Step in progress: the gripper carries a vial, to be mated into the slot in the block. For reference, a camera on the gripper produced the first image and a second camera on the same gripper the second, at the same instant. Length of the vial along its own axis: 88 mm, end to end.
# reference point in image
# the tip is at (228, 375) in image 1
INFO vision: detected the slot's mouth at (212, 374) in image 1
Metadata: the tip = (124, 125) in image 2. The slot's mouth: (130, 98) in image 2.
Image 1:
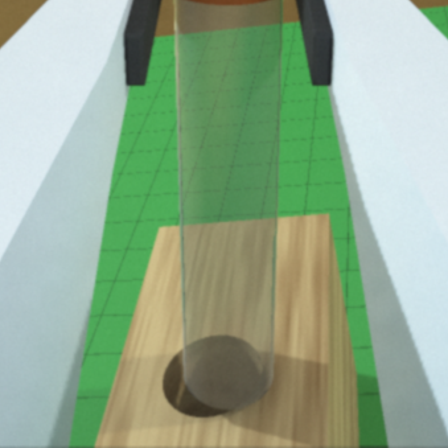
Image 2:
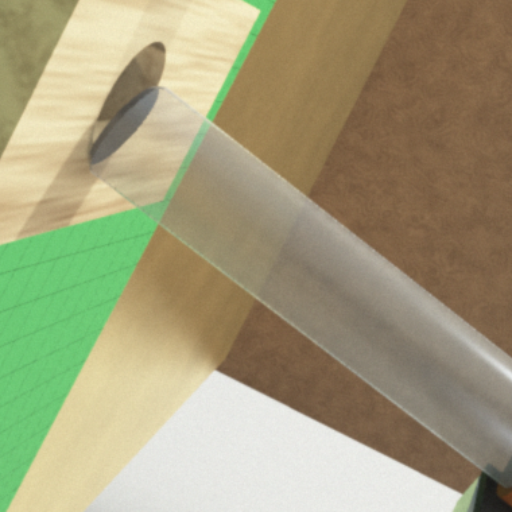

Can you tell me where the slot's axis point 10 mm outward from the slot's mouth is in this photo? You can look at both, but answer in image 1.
(201, 330)
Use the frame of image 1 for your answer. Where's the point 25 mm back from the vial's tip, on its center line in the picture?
(228, 258)
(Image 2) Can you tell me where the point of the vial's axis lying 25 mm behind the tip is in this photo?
(271, 239)
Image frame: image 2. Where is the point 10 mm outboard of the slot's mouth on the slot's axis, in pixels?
(196, 133)
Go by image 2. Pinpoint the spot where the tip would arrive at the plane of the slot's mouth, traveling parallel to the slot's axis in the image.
(114, 120)
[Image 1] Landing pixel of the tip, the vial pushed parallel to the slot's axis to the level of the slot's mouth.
(230, 381)
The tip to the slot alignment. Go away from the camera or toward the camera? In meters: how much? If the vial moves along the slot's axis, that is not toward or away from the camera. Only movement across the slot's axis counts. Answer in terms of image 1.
0.0028 m away
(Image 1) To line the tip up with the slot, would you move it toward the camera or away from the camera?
Away
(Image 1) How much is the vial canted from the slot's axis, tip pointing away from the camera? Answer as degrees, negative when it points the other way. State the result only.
3
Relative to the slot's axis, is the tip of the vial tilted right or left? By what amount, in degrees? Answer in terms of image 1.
10° left
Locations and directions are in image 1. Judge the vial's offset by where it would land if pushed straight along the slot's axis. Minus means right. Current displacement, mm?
-2.7 mm
